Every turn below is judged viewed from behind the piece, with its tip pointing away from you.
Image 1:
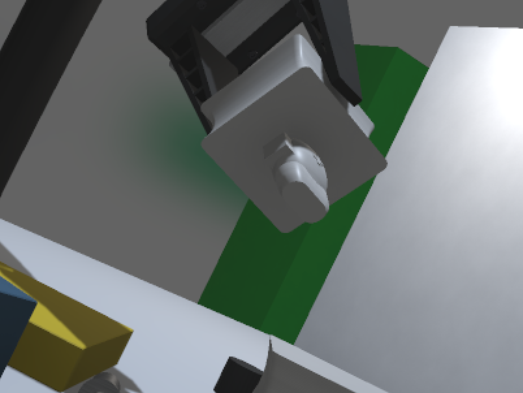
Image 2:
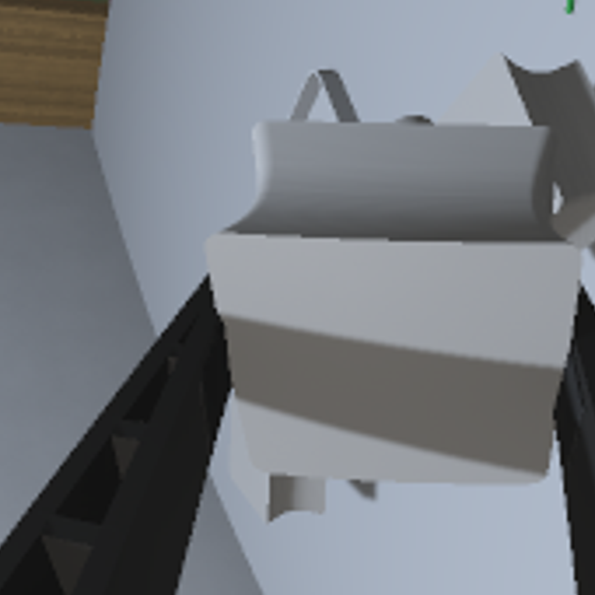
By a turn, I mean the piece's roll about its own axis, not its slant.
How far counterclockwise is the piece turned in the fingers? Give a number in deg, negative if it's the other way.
+4
